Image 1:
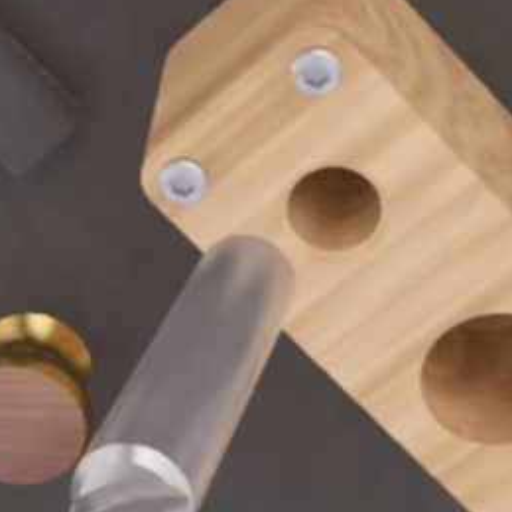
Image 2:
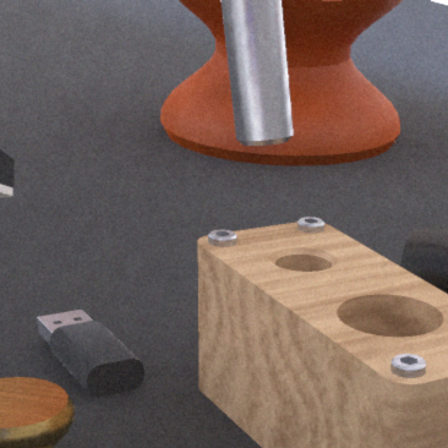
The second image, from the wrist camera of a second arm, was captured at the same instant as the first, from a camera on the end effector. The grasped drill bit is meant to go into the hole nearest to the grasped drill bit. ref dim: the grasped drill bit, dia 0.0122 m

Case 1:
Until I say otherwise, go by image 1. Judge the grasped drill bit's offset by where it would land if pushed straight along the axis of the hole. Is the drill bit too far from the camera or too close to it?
Too close to the camera, by 3 mm.
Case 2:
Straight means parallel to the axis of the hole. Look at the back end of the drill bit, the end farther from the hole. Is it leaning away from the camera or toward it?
Toward it
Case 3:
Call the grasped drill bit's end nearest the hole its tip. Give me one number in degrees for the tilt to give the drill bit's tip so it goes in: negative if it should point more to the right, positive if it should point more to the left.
+9°
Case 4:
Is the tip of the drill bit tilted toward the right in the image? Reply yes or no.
yes
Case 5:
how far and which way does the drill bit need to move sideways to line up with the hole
10 mm right
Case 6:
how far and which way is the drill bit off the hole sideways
10 mm left
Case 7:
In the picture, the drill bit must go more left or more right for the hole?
More right
